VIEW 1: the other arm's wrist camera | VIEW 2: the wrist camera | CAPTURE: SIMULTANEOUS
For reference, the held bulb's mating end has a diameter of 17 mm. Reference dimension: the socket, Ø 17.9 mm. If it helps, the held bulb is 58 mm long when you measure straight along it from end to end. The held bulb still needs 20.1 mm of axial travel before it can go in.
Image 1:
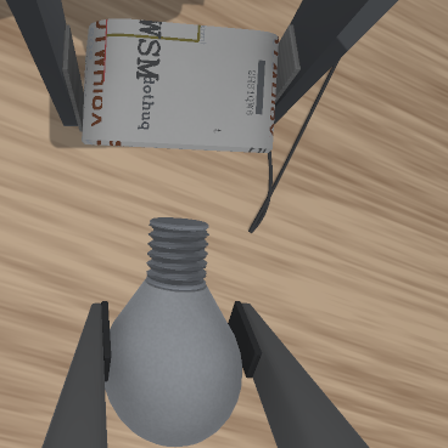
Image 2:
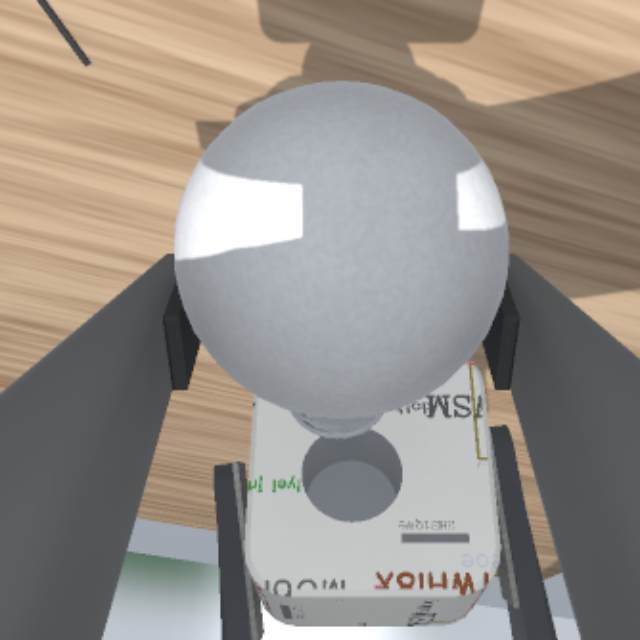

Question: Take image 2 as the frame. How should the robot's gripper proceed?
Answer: Swing the held bulb's rear end 2 degrees away from the camera, pivoting on its leading end. Shift the held bulb 3 mm right and 6 mm towards the camera. Then slide it straight in.
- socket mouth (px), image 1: (179, 148)
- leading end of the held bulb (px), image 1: (179, 221)
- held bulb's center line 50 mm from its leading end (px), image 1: (168, 402)
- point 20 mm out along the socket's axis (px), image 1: (175, 224)
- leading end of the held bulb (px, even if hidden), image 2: (337, 391)
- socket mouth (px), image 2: (352, 472)
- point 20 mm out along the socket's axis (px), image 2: (353, 426)
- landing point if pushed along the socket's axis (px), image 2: (337, 441)
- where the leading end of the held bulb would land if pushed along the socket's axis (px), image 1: (183, 149)

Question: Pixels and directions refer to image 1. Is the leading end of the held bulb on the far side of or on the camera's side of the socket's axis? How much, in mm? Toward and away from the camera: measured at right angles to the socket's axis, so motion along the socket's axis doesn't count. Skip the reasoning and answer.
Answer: far side, 6 mm

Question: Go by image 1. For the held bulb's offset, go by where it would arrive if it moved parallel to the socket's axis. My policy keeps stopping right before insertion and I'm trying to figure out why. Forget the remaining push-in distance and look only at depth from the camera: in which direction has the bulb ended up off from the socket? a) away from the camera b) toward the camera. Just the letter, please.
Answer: a
